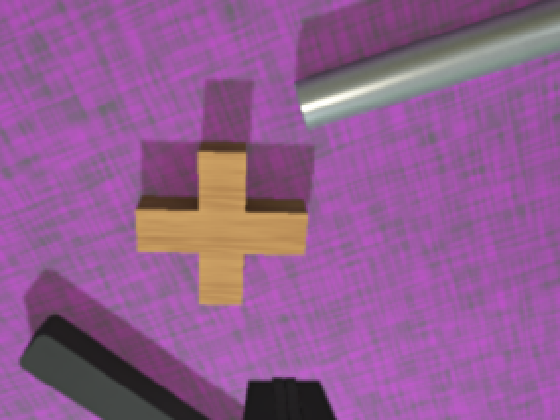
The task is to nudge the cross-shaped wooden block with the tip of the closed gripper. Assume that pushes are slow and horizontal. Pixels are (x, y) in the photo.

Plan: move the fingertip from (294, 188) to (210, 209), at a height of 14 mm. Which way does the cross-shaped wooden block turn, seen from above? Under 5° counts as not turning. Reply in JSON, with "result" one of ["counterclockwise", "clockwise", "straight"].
{"result": "counterclockwise"}
